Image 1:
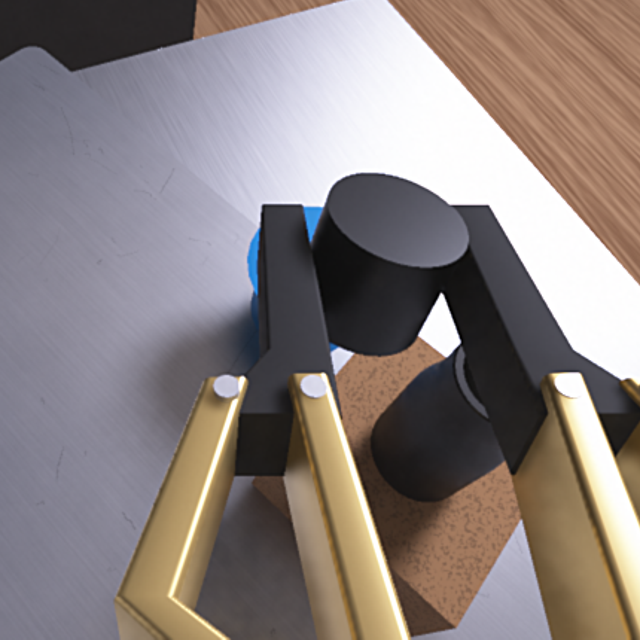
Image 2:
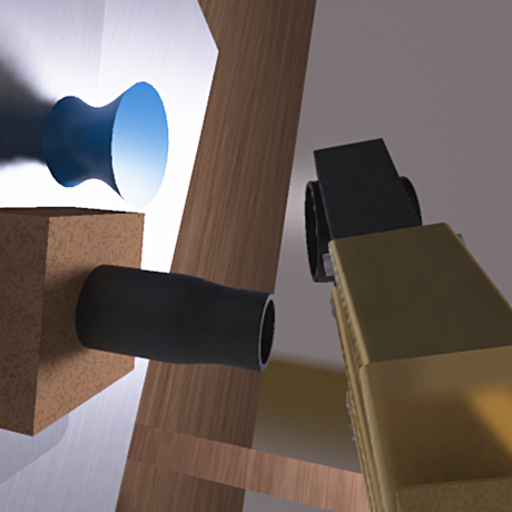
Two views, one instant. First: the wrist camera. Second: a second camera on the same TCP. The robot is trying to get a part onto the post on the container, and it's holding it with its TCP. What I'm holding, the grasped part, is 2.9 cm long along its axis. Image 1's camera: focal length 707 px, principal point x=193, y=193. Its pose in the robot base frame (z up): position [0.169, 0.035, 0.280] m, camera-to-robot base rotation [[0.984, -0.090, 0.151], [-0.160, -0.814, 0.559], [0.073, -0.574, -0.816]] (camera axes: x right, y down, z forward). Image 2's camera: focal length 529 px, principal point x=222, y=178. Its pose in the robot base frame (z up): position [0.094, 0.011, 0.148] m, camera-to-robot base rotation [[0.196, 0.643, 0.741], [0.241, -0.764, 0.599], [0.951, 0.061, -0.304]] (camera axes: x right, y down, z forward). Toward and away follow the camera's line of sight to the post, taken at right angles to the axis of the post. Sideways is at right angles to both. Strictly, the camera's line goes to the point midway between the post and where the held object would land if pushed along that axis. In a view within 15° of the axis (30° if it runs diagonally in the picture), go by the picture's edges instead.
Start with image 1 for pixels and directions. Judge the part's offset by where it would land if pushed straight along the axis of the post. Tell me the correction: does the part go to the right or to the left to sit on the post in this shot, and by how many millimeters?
To the right, 37 millimeters
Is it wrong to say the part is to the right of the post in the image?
Yes
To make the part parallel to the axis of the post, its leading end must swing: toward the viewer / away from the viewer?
away
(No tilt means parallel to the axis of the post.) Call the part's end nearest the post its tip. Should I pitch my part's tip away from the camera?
Yes.
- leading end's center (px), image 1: x=357, y=305
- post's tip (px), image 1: x=506, y=377
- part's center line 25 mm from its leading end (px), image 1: x=390, y=230
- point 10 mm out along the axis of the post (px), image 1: x=524, y=362
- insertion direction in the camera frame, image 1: [-0.07, 0.57, 0.82]
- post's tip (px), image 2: x=267, y=331
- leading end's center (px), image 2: x=310, y=231
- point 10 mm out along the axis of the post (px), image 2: x=295, y=335
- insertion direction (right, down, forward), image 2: [-0.95, -0.06, 0.30]
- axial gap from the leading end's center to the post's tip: 16 mm
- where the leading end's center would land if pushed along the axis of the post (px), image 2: x=262, y=227
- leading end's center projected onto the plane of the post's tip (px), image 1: x=341, y=331
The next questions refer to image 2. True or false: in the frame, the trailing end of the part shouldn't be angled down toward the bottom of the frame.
False
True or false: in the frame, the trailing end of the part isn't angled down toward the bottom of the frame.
True
